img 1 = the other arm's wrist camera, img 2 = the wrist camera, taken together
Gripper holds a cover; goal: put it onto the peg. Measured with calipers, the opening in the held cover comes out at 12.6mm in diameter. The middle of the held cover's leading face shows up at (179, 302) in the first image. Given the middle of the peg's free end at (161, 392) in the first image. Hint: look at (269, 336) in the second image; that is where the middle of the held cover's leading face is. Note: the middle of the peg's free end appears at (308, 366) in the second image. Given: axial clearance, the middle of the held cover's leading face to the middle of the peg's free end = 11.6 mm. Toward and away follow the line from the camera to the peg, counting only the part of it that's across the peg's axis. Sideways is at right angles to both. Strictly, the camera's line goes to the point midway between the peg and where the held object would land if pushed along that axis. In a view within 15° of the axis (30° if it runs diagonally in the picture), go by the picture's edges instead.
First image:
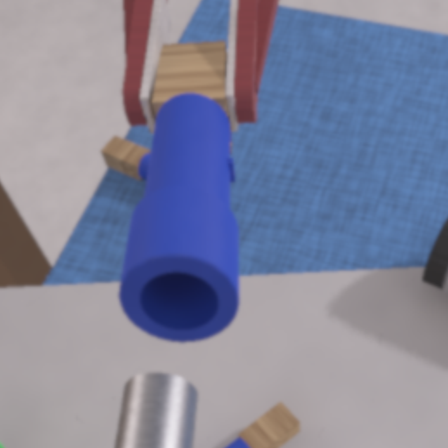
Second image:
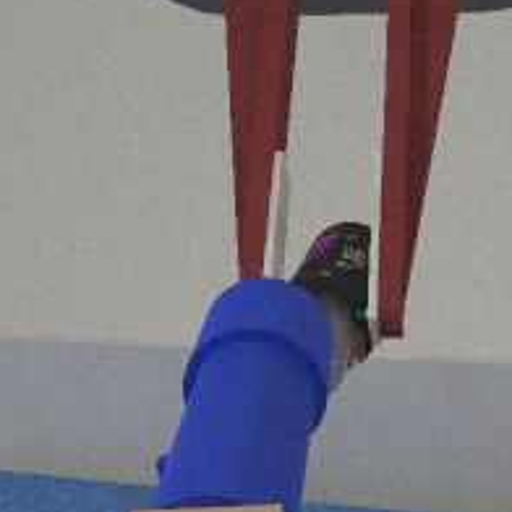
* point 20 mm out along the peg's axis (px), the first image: (173, 298)
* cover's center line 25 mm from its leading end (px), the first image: (186, 210)
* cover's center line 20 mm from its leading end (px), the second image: (254, 400)
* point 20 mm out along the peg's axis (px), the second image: (288, 411)
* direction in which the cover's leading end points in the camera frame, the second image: [-0.05, -0.50, 0.86]
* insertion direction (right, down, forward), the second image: [0.01, -0.39, 0.92]
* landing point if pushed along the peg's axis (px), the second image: (282, 314)
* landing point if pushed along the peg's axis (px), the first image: (172, 361)

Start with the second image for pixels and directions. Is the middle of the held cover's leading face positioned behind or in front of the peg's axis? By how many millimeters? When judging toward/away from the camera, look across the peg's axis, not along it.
5.9 mm in front

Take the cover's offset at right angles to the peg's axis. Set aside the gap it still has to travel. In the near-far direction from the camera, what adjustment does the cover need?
Move it farther from the camera.

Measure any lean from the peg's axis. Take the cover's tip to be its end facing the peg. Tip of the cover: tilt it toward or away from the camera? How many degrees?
Away, 4.7°

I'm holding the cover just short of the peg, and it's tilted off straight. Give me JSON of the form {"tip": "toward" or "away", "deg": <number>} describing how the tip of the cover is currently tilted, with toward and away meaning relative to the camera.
{"tip": "toward", "deg": 4.7}

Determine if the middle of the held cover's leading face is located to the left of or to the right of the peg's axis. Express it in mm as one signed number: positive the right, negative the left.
-7.4

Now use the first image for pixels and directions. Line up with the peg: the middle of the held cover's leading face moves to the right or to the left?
left

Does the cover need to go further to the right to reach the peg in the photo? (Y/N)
N
